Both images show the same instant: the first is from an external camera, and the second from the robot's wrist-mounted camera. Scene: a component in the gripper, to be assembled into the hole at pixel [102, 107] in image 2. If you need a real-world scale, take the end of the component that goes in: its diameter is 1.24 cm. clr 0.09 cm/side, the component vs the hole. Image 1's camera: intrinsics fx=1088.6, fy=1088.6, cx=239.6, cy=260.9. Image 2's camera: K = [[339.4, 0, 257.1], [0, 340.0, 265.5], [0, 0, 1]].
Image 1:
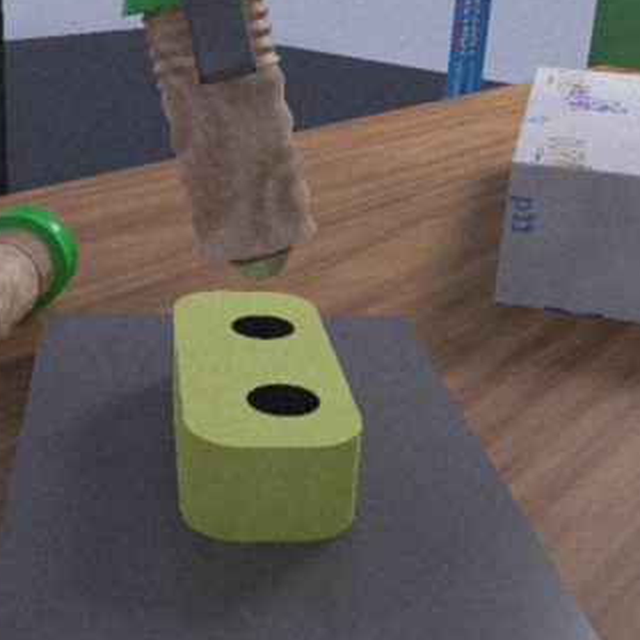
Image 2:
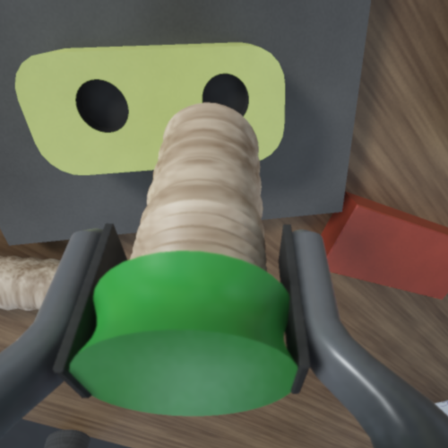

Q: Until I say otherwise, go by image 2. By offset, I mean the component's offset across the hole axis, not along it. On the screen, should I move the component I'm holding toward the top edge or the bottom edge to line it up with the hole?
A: top

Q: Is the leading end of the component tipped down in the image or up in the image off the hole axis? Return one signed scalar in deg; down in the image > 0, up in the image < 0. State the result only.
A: -14.9

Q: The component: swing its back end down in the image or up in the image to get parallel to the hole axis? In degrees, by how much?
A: 14.9° up

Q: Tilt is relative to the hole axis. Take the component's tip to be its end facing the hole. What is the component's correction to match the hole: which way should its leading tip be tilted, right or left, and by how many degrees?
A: Left, 7.5 degrees
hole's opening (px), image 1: (262, 326)
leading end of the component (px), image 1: (264, 274)
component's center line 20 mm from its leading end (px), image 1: (240, 170)
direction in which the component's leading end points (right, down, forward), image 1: [0.22, 0.95, 0.22]
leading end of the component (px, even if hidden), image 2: (212, 136)
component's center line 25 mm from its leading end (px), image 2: (206, 202)
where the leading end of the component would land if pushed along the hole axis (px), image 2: (207, 116)
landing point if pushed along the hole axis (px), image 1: (258, 386)

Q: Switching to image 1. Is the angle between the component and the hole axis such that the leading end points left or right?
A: right

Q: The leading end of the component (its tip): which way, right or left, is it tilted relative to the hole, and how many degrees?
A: Right, 15.7°
